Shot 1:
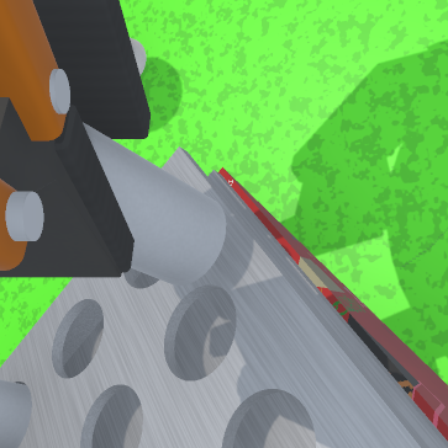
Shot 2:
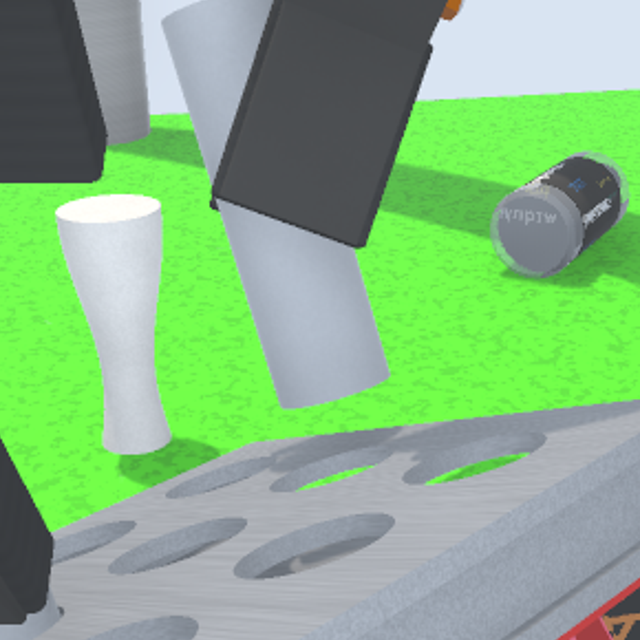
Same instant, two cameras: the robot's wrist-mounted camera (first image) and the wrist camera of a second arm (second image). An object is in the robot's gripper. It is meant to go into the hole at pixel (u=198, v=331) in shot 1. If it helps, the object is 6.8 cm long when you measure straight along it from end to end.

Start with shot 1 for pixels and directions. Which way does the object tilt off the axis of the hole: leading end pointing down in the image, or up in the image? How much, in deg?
1° up
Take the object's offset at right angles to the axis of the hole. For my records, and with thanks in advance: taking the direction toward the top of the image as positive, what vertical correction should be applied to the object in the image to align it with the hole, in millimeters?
-17 mm
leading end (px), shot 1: (190,240)
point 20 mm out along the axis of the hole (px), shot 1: (128,305)
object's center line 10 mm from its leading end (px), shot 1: (156,223)
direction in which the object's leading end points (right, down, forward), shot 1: [0.59, 0.34, 0.73]
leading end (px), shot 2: (335,390)
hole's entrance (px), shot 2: (331,468)
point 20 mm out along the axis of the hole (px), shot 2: (295,354)
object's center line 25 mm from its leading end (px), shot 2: (294,254)
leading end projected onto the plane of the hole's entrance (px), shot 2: (352,443)
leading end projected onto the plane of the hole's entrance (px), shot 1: (221,256)
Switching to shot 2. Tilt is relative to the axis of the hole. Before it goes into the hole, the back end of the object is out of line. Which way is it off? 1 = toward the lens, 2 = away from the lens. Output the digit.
1
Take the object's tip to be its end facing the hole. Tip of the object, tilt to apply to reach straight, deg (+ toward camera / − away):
2°
